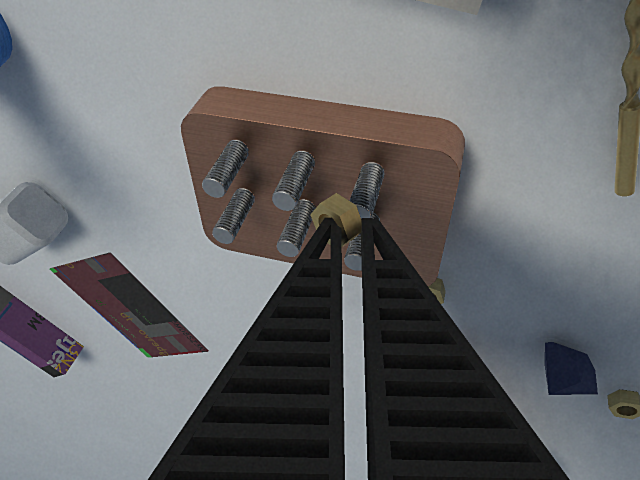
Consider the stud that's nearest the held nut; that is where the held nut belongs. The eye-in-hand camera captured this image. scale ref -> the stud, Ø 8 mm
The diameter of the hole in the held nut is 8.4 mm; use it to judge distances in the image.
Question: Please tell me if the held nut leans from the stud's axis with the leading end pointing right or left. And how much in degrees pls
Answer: Right, 28.9°

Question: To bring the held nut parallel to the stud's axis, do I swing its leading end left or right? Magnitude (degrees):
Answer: Left, 28.9°

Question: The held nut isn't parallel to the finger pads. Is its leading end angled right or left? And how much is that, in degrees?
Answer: Hard to tell from this view: somewhere between 29.0° right and 68.0° right. I'd look again from closer, or from another side.

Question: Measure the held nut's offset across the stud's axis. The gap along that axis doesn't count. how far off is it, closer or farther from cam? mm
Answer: closer, 3.7 mm

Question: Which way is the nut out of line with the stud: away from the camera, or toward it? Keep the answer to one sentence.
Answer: It is out of line toward the camera.
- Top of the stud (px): x=358, y=215
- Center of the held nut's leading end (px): x=345, y=216
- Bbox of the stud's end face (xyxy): [345, 205, 370, 224]
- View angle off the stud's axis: 44.4°
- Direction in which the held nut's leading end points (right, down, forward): [0.70, -0.49, 0.52]
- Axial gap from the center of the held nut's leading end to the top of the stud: 5.6 mm
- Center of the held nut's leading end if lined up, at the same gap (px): x=353, y=228
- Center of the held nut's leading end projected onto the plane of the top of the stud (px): x=350, y=203
